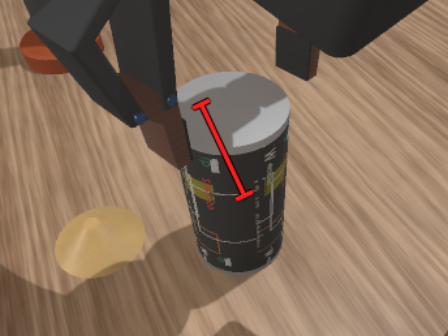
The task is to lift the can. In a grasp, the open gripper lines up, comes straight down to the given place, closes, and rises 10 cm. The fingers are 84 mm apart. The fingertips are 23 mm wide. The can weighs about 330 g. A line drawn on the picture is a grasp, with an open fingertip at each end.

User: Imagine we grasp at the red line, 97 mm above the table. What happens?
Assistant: It's held firmly, and lifts cleanly.
